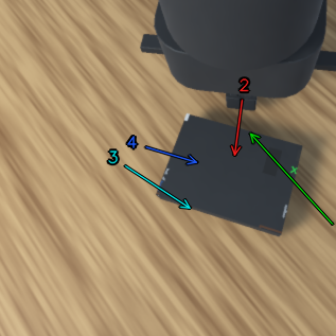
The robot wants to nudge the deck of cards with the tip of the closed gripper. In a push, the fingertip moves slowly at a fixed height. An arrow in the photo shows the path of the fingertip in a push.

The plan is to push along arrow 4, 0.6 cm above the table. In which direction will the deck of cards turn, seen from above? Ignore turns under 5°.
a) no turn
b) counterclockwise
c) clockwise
a
